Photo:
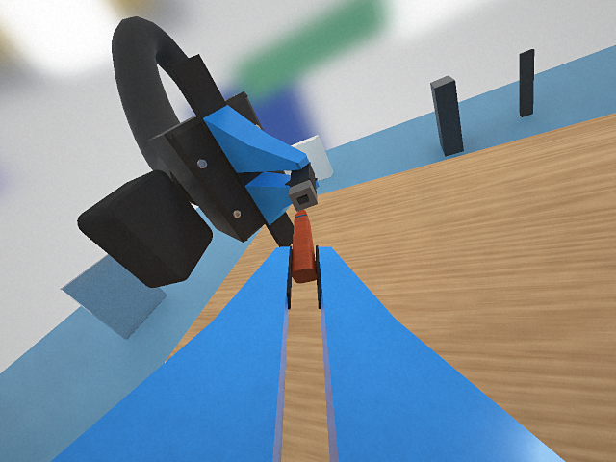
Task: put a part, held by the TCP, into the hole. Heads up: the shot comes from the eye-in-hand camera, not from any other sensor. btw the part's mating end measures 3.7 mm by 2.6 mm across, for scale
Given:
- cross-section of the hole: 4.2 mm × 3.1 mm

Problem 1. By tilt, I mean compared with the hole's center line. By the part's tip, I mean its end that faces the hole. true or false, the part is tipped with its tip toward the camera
true
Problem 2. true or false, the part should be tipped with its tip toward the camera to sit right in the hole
false
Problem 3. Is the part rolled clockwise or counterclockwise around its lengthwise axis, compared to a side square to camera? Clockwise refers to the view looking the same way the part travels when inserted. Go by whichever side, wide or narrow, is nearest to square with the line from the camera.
counterclockwise
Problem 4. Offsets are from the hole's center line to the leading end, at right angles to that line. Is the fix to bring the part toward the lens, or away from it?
Toward the lens, 1 mm.
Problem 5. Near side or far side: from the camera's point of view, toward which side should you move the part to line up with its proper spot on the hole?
Near side
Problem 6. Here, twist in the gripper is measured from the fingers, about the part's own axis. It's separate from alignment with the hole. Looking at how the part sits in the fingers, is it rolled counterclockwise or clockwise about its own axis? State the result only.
counterclockwise
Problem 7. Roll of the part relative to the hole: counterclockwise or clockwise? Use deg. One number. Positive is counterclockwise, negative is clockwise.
-5
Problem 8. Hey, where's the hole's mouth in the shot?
(303, 199)
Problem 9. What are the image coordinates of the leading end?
(301, 211)
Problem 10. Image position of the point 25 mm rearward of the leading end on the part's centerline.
(304, 270)
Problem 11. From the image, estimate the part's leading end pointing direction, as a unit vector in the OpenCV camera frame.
[-0.04, -0.72, 0.69]
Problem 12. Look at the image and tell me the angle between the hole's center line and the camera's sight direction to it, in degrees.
29°
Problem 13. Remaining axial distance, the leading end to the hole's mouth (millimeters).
7 mm
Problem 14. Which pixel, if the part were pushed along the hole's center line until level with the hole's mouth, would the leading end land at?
(301, 201)
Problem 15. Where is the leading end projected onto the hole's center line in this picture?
(303, 208)
